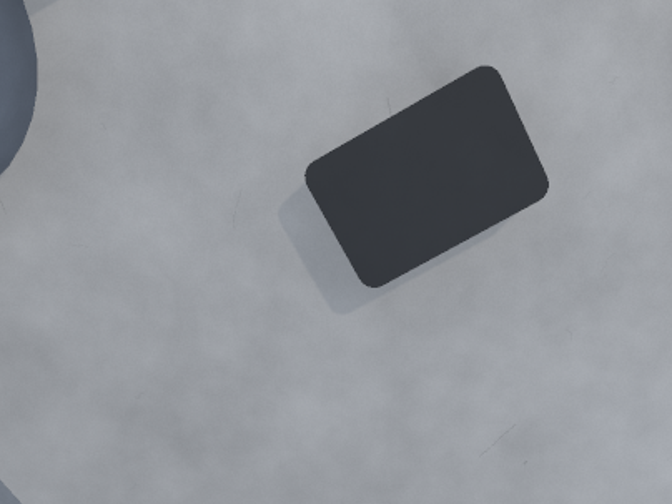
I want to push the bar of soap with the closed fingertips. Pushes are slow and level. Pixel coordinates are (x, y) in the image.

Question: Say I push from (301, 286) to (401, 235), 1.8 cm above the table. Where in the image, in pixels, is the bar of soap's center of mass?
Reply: (426, 182)

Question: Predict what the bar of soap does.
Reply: It slides, and turns counterclockwise by about 10° (seen from above).
